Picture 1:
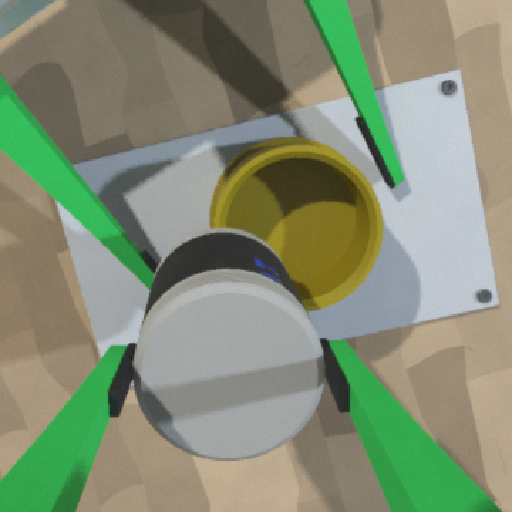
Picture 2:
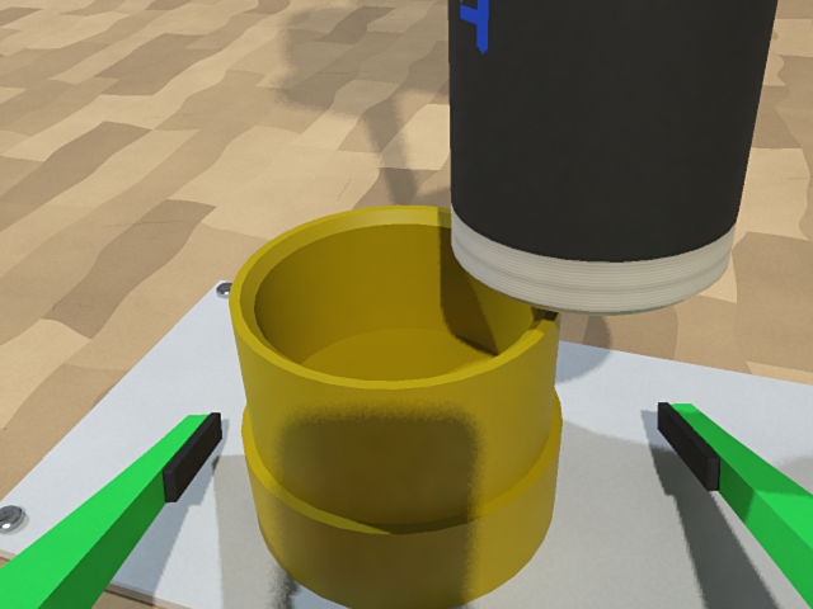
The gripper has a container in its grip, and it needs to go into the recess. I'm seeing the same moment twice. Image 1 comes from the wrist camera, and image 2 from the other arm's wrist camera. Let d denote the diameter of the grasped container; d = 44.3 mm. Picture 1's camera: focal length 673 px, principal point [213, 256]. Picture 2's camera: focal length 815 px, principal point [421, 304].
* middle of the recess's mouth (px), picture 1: [298, 231]
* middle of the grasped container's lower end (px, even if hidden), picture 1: [221, 293]
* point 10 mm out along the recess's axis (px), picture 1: [301, 236]
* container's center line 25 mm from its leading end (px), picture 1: [223, 319]
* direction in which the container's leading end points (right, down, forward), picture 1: [-0.02, -0.24, 0.97]
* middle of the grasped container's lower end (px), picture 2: [586, 251]
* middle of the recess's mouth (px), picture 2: [396, 281]
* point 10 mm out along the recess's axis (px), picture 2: [393, 228]
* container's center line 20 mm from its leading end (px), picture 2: [595, 134]
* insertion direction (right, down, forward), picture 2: [0.02, 0.82, 0.57]
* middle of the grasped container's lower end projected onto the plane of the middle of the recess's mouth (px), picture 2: [584, 266]
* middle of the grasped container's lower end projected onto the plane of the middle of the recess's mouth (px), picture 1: [221, 291]
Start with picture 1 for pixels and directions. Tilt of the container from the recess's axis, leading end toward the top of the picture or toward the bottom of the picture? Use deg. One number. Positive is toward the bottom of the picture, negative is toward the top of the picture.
-3
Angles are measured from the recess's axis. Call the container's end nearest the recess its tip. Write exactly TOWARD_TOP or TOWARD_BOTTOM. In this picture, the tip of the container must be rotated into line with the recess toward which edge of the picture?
TOWARD_BOTTOM
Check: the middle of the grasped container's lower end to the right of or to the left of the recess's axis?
left
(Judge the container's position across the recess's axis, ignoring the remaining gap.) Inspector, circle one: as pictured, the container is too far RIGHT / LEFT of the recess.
Left
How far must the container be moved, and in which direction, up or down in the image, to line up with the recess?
20.0 mm up
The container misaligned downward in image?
Yes
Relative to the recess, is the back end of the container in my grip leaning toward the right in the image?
Yes
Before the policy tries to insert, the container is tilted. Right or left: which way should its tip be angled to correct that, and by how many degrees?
Right, 2 degrees
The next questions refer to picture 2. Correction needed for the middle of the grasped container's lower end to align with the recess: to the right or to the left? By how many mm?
left, 30.9 mm
